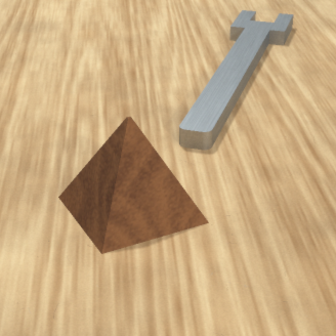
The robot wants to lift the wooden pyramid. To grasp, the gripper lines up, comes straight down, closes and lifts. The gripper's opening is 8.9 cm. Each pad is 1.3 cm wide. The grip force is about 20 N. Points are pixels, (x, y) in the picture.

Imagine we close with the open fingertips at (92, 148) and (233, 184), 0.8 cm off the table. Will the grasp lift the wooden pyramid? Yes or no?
No
